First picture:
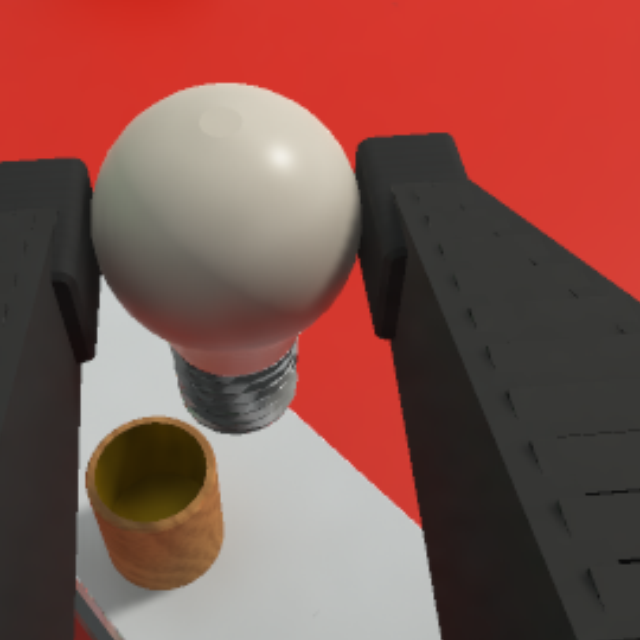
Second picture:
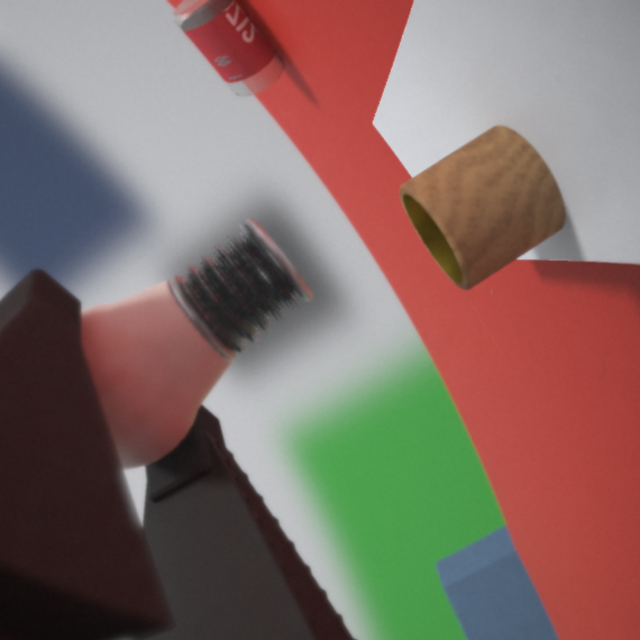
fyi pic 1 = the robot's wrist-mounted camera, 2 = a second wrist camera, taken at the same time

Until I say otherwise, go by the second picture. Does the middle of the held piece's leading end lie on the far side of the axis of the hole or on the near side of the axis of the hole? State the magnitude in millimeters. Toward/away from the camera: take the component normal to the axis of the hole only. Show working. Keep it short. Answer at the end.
The second picture: leading end at (282, 257), hole at (432, 238)
The first picture: leading end at (237, 383), hole at (150, 470)
Let g be the gap along the axis, d the offset away from the second picture's camera, and s the offset downward in the second picture
s ≈ -9.1 mm
In the second picture it looks 17.7 mm out along the axis: 0.98 g + 0.21 d + 0.01 s = 17.7
In the first picture it looks 7.0 mm out along the axis: 0.51 g + 0.77 d - 0.37 s = 7.0
Solving: g = 20.0 mm, d = -8.5 mm
Answer: 8.5 mm to the near side

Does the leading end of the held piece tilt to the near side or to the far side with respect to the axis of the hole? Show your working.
If it were straight, the held piece would be seen about 93° from end-on
It's seen about 87° from end-on
Its back end leans 93 - 87 = 6° to the near side, so its leading end points to the far side
Answer: Far side

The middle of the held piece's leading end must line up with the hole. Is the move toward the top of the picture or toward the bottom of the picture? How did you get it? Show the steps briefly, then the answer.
Leading end at (282, 257), hole at (432, 238)
Gap along the axis ≈ 20.1 mm
Pushed straight in, it lands at (406, 175)
Its miss has a component of 67.6 px toward the top of the picture
Scale that way ≈ 7.45 px/mm
Offset = 67.6 / 7.45 = 9.1 mm
Answer: Down

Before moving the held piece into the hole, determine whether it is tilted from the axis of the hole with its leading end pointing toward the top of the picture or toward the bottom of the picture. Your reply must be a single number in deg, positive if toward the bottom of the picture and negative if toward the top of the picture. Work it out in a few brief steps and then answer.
Leading end at (282, 257)
30 mm back along its center line: (113, 390)
If it were straight, that would be at (112, 376)
The difference has a component of 12.6 px toward the bottom of the picture
At about 6.87 px/mm, that's 12.6 / 6.87 = 1.8 mm
Its back end leans asin(1.8 / 30) = 3° that way, so its leading end points toward the top of the picture
Answer: -3
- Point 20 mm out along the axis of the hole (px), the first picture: (130, 383)
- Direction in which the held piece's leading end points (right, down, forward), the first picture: [0.01, 0.59, 0.81]
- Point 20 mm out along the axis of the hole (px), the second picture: (322, 309)
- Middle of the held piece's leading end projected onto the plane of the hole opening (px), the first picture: (244, 471)
